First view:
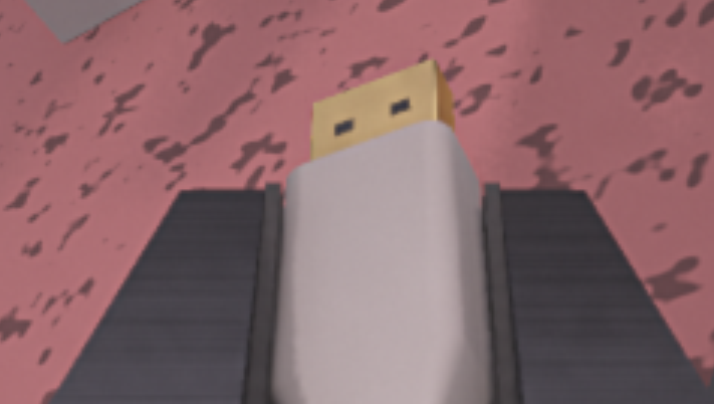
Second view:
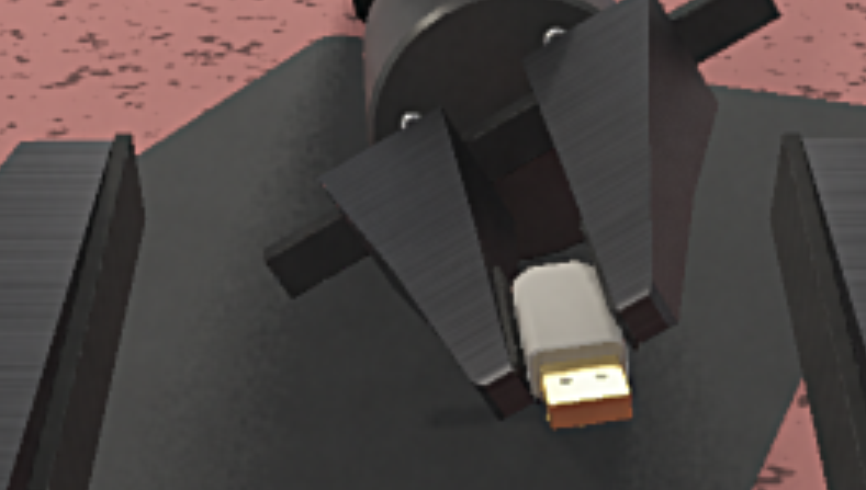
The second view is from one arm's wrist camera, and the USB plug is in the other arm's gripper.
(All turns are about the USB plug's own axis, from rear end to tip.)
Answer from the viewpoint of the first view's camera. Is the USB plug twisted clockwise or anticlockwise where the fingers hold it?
anticlockwise
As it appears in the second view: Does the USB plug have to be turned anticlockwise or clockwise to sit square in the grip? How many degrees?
anticlockwise, 24°
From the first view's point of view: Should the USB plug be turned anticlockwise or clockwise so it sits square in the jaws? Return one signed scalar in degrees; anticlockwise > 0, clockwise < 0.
-24
